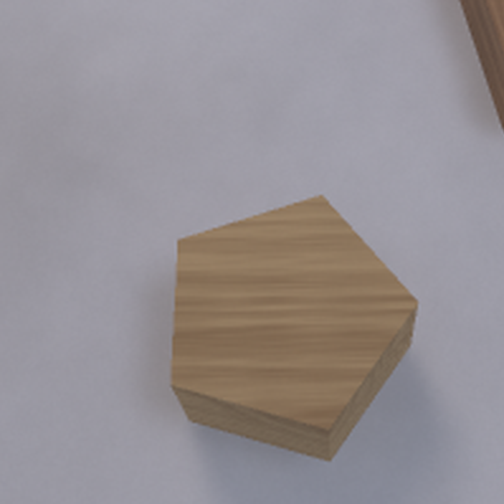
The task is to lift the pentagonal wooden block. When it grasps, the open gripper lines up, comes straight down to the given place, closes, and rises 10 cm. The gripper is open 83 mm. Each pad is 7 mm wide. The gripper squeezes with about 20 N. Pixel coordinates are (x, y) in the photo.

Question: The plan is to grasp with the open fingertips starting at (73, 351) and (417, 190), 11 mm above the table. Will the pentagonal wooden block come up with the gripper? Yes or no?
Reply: Yes
